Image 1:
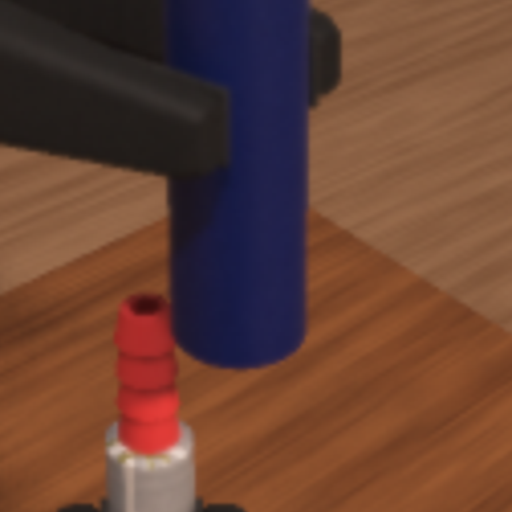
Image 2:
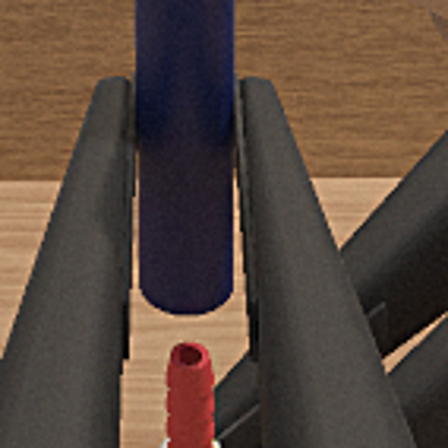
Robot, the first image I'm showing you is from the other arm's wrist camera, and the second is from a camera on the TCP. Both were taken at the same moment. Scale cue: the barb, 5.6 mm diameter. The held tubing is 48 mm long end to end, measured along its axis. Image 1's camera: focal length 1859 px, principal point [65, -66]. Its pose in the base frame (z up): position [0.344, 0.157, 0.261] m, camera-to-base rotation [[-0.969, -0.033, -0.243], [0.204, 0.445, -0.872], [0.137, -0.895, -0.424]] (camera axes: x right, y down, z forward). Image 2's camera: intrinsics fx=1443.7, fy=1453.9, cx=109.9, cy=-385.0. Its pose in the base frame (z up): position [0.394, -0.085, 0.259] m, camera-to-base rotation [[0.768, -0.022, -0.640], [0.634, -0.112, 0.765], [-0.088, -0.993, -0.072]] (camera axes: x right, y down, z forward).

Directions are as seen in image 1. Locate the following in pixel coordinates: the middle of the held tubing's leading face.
[238, 331]
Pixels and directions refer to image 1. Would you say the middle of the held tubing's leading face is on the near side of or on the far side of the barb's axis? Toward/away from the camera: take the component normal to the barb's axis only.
Near side
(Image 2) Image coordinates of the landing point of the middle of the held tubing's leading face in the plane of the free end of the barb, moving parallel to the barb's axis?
[186, 294]
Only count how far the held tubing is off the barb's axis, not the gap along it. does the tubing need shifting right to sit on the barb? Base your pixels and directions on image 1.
no
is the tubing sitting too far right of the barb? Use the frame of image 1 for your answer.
yes
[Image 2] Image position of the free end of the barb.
[189, 355]
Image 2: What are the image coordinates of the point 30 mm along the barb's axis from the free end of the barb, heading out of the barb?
[188, 112]
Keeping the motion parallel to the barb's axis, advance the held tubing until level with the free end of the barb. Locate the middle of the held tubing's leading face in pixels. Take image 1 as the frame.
[238, 345]
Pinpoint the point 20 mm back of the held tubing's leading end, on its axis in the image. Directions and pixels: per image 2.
[185, 131]
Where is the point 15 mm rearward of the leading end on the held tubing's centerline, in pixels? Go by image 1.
[237, 169]
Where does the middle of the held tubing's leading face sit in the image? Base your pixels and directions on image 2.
[186, 284]
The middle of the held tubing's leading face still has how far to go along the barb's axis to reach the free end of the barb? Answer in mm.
1 mm
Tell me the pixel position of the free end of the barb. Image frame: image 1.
[145, 307]
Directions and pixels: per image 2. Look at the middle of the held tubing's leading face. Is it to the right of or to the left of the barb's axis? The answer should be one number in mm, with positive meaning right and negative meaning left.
0
